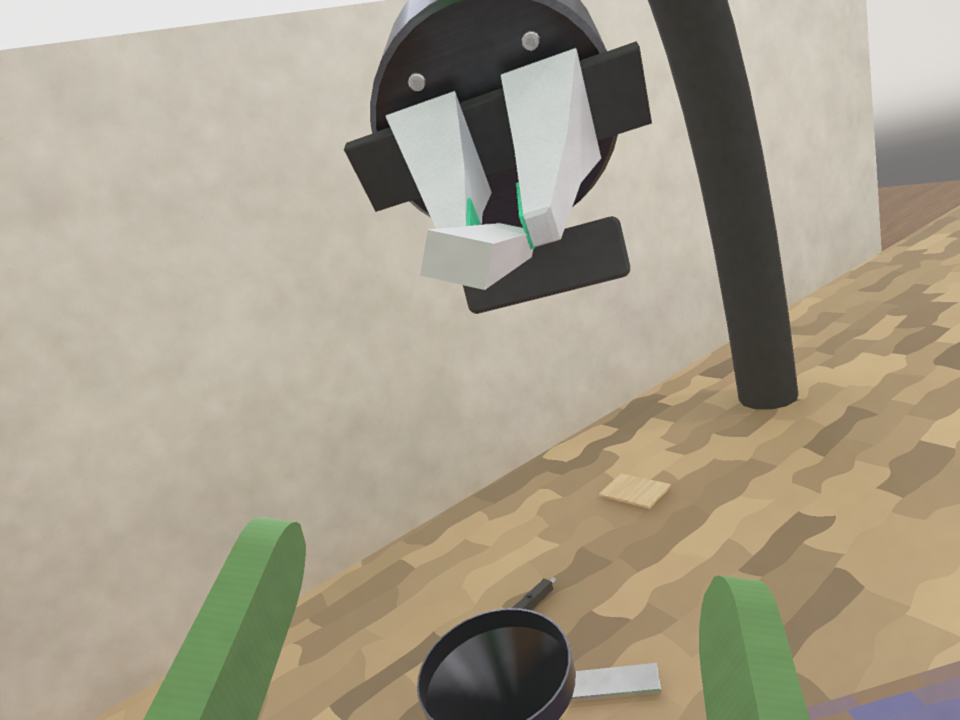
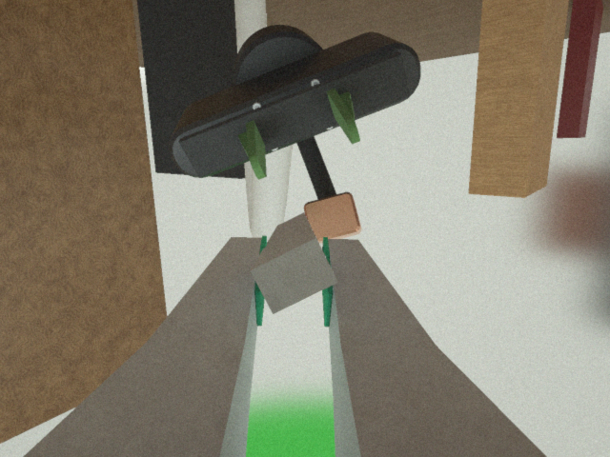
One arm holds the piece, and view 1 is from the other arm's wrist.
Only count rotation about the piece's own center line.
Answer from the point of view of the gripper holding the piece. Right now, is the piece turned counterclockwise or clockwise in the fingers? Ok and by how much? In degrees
Counterclockwise, 27.6°

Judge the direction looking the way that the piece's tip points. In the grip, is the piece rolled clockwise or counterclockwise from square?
Counterclockwise
